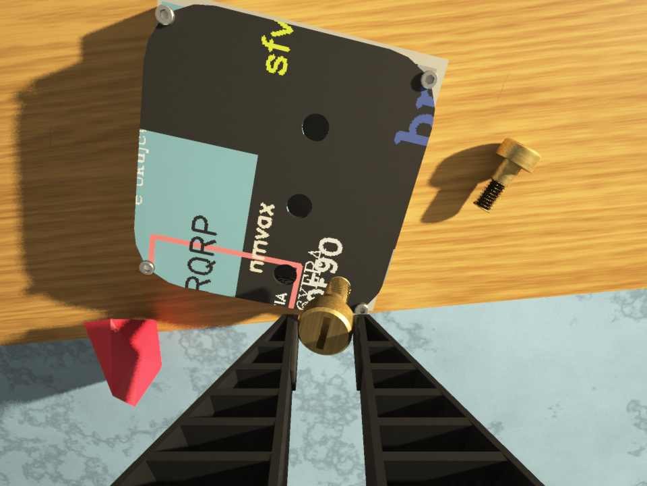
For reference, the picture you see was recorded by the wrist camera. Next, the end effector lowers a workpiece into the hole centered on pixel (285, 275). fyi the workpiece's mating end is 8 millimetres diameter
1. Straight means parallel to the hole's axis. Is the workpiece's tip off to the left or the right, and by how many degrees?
The right, 11°
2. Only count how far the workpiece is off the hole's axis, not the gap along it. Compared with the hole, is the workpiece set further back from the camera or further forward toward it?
Further forward
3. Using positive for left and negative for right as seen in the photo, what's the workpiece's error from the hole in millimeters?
-18.7 mm
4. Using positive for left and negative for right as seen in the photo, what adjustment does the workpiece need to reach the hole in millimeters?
+18.7 mm
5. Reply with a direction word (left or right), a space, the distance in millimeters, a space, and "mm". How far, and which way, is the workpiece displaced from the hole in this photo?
right 18.7 mm
